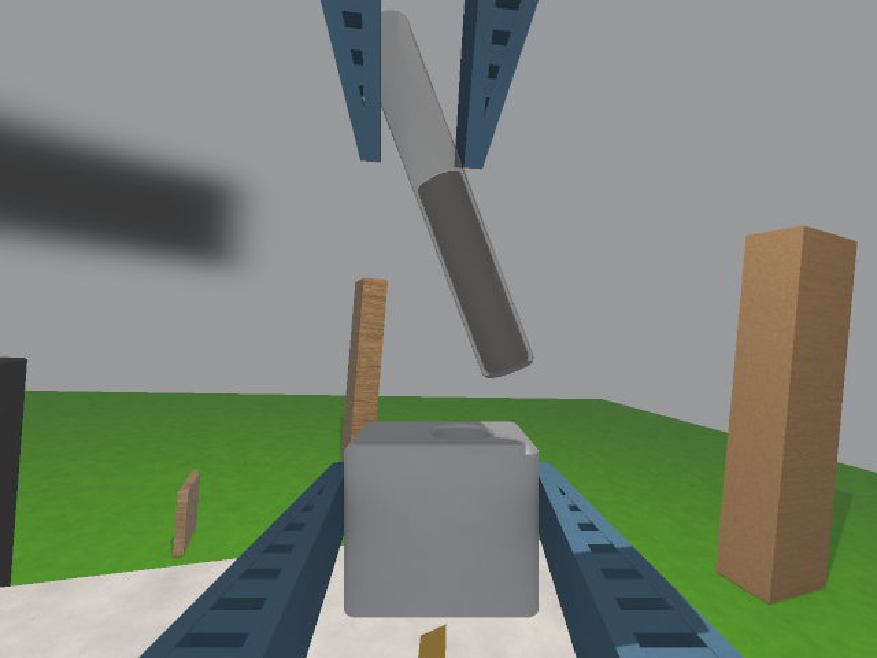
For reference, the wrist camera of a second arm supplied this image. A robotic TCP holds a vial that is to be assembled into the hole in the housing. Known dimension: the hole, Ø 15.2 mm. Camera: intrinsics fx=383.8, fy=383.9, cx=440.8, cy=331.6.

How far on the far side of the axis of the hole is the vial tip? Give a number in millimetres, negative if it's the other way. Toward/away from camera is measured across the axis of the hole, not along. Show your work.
Tip at (509, 369), hole at (461, 431)
Gap along the axis ≈ 16.9 mm
Pushed straight in, it lands at (509, 444)
Its miss has a component of 11.4 px nearer to the camera
Scale that way ≈ 1.12 px/mm
Offset = 11.4 / 1.12 = 10.2 mm
Final answer: -10.2
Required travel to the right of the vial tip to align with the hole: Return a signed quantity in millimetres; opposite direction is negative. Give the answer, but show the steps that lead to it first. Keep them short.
Tip at (509, 369), hole at (461, 431)
Gap along the axis ≈ 16.9 mm
Pushed straight in, it lands at (509, 444)
Its miss has a component of 48.1 px to the right
Scale that way ≈ 4.18 px/mm
Offset = 48.1 / 4.18 = 11.5 mm
Final answer: -11.5
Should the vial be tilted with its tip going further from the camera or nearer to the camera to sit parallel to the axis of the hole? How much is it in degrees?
4 degrees nearer
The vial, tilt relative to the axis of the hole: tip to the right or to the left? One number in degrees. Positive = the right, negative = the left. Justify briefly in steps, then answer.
Tip at (509, 369)
50 mm back along its center line: (430, 160)
If it were straight, that would be at (509, 148)
The difference has a component of 77.9 px to the left
At about 4.46 px/mm, that's 77.9 / 4.46 = 17.5 mm
Its back end leans asin(17.5 / 50) = 20° that way, so its tip points to the right
Final answer: 20
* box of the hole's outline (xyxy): [431, 424, 490, 439]
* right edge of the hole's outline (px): (490, 432)
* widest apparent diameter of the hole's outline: 59 px
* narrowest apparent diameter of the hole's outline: 15 px
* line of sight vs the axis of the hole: 76 degrees
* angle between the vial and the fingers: 33 degrees
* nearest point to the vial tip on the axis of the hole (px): (461, 365)
